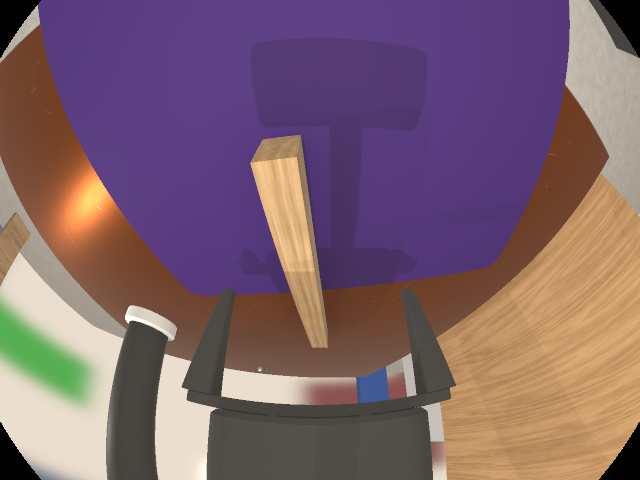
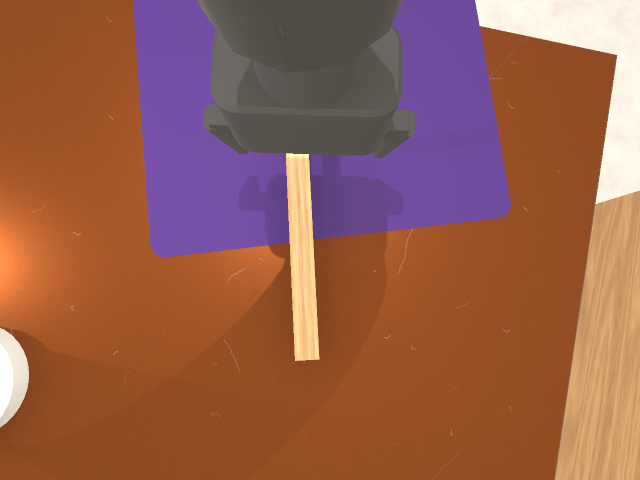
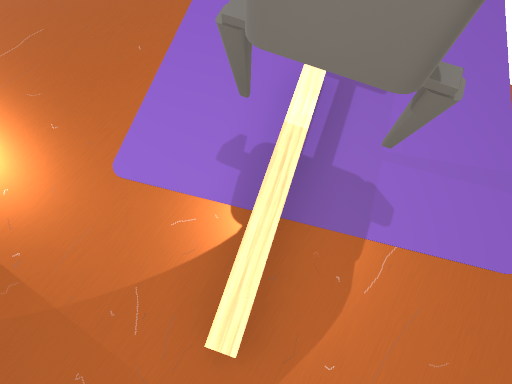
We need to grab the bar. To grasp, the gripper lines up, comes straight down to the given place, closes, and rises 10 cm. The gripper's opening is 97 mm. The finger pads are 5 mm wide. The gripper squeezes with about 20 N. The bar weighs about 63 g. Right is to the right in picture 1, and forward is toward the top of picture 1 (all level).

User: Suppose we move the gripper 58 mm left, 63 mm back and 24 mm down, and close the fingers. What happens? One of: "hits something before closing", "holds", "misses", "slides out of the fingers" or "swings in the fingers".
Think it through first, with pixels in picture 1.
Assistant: Open fingertips: [203, 300] and [307, 305]
Their height above the table: 15 mm
Way in: a finger hits the bar at [308, 316].
Answer: hits something before closing

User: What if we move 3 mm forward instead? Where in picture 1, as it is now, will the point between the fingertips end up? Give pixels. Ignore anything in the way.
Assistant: [318, 290]

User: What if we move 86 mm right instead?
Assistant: [454, 286]

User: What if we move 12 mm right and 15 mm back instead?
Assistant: [338, 304]
